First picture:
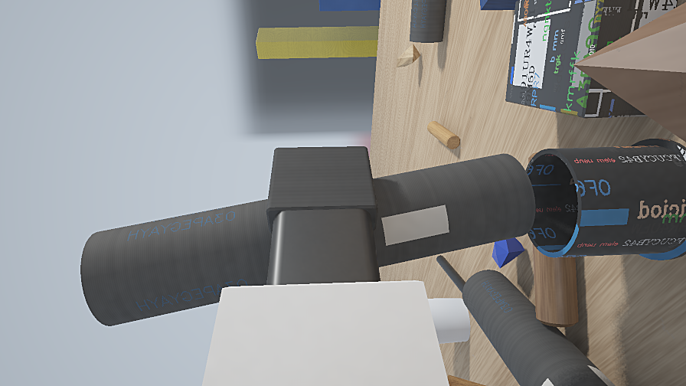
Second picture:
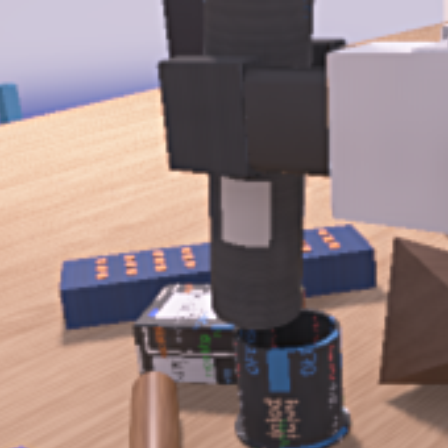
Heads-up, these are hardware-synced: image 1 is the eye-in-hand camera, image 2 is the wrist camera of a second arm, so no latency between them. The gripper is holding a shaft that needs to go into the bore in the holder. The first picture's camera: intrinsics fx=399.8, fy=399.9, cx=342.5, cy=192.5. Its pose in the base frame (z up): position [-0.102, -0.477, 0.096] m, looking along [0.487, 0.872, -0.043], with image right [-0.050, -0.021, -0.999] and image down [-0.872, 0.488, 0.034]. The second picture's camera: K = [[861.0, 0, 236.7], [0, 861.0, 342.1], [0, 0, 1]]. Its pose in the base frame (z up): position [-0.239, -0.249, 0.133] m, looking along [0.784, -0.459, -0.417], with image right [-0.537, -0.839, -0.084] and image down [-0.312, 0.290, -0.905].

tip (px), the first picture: (509, 194)
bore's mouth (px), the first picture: (547, 202)
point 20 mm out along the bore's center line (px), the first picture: (478, 205)
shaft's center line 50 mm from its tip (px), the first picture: (351, 227)
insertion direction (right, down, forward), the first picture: [1.00, -0.03, 0.04]
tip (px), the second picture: (256, 305)
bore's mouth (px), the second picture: (286, 328)
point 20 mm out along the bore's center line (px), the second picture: (282, 263)
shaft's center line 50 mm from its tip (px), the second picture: (257, 137)
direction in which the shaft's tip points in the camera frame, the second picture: [0.00, 0.83, 0.55]
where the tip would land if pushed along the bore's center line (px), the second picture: (257, 327)
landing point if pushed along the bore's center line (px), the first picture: (532, 194)
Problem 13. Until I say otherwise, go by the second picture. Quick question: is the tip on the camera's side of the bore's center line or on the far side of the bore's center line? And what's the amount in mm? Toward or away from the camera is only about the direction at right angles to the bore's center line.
far side, 2.0 mm
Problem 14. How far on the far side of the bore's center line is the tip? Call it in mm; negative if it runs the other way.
2.0
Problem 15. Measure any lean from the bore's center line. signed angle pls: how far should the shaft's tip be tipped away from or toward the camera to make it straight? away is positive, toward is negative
-9°
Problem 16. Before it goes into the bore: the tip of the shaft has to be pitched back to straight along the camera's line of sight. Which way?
Toward the lens
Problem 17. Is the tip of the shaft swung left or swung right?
It's swung left.
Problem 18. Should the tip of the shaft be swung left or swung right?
It should be swung right.
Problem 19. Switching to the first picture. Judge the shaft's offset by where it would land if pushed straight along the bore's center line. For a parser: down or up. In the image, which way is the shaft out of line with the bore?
up
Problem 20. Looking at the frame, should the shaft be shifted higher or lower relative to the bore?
Lower
